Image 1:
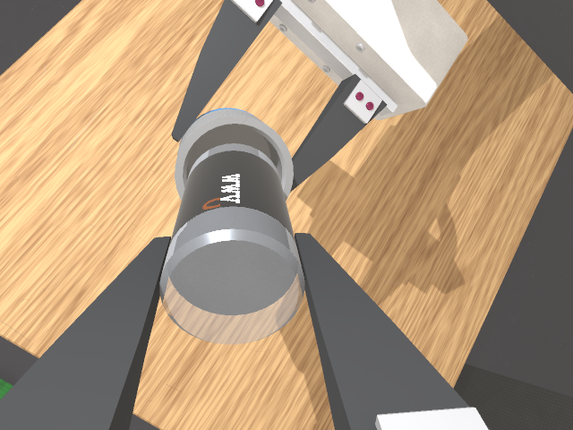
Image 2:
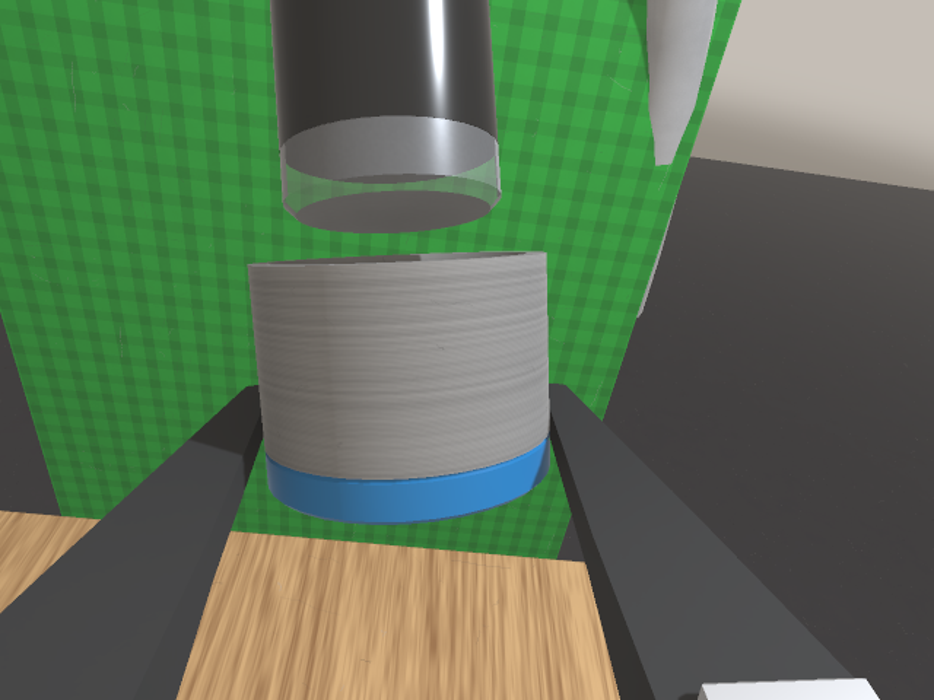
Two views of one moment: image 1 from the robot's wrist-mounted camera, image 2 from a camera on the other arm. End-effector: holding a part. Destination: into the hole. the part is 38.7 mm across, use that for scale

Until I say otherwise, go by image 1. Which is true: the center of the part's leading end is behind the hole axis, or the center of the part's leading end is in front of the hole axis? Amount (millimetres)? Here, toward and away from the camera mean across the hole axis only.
1.9 mm behind
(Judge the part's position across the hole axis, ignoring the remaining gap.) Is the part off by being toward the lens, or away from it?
Away from the lens, 1.9 mm.
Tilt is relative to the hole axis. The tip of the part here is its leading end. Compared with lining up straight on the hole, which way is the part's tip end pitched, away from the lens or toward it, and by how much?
Toward the lens, 6°
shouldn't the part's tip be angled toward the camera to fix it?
no
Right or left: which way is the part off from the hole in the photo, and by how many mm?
Left, 2.0 mm
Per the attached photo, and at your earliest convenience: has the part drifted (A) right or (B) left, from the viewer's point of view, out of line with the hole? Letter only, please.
B
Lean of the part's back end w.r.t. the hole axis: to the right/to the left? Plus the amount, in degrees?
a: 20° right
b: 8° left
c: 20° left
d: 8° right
b
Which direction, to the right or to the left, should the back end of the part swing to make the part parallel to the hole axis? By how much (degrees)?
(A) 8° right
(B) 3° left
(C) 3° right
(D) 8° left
A
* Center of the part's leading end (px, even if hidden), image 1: (234, 186)
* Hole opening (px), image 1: (235, 176)
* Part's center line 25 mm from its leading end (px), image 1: (234, 213)
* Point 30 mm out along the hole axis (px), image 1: (243, 195)
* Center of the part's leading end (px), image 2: (394, 214)
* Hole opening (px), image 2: (399, 257)
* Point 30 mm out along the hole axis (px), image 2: (390, 80)
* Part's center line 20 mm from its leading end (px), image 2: (387, 104)
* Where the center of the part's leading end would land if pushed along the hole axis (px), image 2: (397, 257)
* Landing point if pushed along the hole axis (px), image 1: (233, 181)
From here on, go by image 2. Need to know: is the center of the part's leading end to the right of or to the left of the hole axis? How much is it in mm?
0.5 mm left
